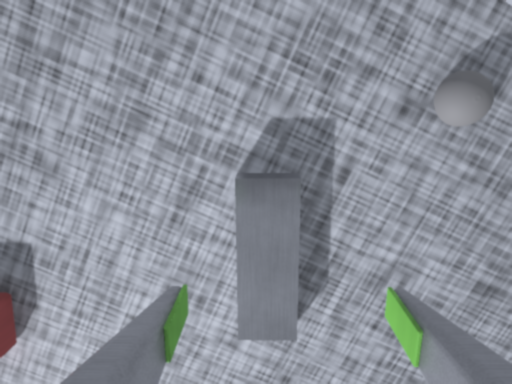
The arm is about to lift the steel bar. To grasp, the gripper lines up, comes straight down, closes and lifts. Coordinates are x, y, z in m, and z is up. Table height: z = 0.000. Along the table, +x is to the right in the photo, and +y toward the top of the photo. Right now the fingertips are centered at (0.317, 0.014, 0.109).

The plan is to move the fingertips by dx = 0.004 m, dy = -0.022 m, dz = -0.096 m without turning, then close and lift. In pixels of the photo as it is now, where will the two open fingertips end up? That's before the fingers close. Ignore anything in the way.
(223, 255) and (343, 256)

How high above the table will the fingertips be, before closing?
0.013 m

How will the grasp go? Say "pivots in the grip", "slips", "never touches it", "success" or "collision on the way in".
success

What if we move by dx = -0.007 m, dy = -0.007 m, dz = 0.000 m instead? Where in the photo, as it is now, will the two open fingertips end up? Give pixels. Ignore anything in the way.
(172, 313) and (367, 315)

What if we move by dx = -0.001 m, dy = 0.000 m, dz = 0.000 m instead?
(186, 298) and (383, 301)

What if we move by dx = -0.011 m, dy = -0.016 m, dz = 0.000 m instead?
(165, 330) and (357, 333)

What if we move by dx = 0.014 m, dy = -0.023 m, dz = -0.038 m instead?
(229, 300) and (384, 302)

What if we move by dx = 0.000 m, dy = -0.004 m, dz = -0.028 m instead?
(200, 277) and (366, 279)

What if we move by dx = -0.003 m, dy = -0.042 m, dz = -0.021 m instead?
(194, 349) and (359, 352)

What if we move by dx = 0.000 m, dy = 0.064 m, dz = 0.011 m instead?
(173, 156) and (412, 157)

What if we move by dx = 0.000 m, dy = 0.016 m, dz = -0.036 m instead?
(201, 235) and (365, 236)
